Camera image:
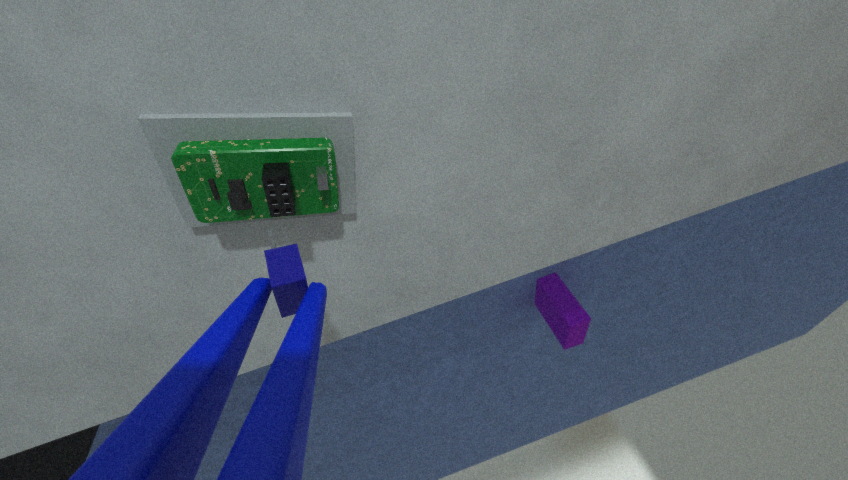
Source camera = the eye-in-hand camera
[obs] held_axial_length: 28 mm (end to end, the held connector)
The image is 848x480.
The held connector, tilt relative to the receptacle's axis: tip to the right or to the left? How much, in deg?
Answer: left, 10.5 degrees
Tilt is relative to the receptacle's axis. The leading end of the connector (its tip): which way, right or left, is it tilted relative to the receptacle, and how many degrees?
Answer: Left, 10.5°
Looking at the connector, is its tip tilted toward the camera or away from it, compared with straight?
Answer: toward
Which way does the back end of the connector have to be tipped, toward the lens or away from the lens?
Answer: Toward the lens
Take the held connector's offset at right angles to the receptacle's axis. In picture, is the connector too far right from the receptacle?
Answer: Yes
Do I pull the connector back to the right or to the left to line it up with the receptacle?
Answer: left
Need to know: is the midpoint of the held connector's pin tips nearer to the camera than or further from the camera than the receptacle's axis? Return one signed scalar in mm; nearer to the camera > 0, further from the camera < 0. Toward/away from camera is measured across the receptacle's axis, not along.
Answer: -4
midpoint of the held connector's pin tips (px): (280, 242)
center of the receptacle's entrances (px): (279, 197)
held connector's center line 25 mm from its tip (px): (292, 293)
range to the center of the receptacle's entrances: 16.7 cm
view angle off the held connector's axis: 48.8 degrees
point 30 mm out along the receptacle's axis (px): (277, 240)
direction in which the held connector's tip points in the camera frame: [-0.41, -0.73, 0.55]
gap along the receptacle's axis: 27 mm
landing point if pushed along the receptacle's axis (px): (281, 204)
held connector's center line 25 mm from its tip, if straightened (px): (278, 289)
